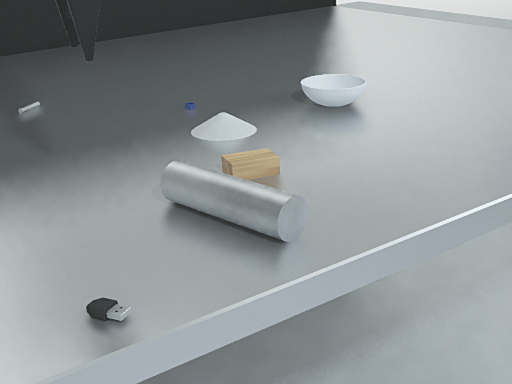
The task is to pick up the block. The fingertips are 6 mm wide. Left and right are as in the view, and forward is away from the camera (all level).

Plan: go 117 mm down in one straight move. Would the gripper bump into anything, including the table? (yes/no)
no
